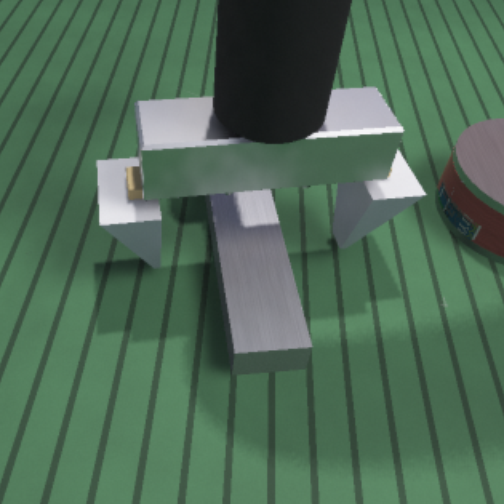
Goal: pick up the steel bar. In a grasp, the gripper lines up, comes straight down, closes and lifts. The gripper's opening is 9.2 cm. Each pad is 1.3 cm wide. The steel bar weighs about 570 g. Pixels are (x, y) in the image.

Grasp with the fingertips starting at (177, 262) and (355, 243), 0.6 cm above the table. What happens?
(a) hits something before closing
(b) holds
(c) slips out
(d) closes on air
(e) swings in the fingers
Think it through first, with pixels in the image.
Way in: clear.
The fingers overlap it by 1.3 cm from their tips.
Width at the pads: 3.2 cm
Once gripped, the pads press on it head-on.
Weight: about 570 g
Center of mass: (248, 250), 0.1 cm horizontally from the middle of where it's gripped
The pads can hold that.
Answer: b
